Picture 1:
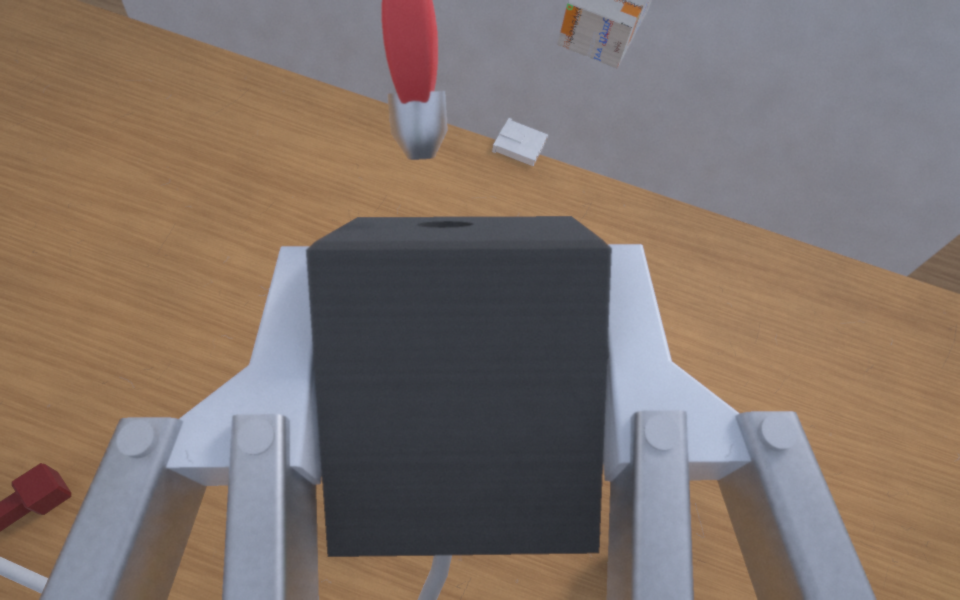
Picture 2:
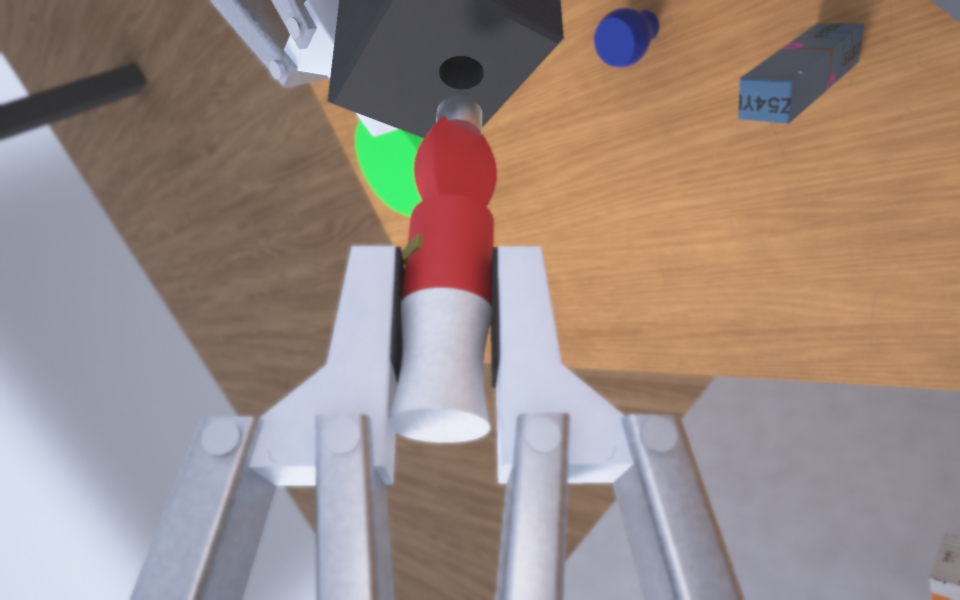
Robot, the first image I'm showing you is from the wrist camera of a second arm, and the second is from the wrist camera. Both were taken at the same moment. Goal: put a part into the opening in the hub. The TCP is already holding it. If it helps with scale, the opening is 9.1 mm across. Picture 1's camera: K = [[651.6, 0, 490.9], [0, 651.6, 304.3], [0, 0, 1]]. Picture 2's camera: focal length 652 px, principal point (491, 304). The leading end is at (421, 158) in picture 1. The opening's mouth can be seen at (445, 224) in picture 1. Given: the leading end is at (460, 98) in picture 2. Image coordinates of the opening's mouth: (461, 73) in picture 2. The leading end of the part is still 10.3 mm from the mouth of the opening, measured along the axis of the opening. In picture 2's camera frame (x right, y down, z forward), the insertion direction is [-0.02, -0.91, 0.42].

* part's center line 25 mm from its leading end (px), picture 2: (453, 204)
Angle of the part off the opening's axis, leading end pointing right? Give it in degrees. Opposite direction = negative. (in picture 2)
2.5
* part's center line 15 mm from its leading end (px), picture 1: (413, 53)
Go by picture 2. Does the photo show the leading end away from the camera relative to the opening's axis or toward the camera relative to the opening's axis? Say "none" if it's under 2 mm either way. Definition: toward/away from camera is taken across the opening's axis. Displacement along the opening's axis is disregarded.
toward
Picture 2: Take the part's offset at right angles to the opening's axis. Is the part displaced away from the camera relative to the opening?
No
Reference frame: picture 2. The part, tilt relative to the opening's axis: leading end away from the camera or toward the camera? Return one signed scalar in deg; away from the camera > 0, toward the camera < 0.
4.4
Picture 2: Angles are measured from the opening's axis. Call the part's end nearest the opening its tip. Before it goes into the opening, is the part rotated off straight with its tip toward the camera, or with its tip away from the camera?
It's rotated with its tip away from the camera.
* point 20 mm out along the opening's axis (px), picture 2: (461, 153)
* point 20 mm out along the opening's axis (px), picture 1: (442, 92)
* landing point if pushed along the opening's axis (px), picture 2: (460, 58)
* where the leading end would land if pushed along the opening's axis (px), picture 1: (423, 225)
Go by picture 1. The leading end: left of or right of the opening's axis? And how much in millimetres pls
left, 3 mm
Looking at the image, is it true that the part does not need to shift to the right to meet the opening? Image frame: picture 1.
No
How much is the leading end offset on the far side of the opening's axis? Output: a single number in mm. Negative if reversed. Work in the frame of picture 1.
-2
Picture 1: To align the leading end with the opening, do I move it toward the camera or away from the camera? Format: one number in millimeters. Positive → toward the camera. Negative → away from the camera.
-2
